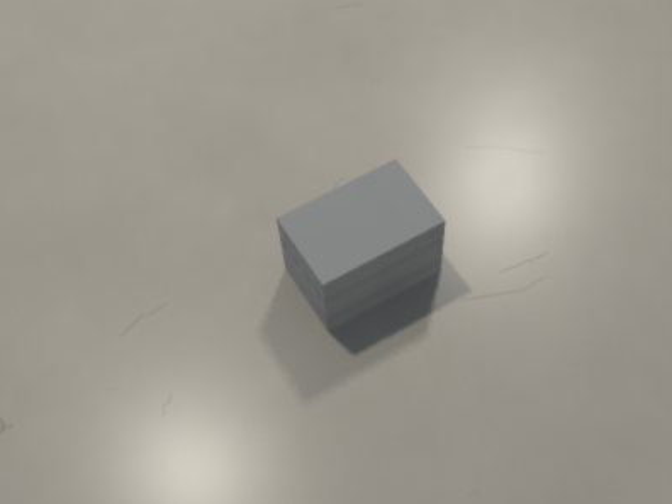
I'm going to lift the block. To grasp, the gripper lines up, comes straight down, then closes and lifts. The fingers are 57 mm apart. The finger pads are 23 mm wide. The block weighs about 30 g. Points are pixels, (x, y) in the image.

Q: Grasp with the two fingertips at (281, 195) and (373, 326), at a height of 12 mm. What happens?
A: It's held firmly, and lifts cleanly.
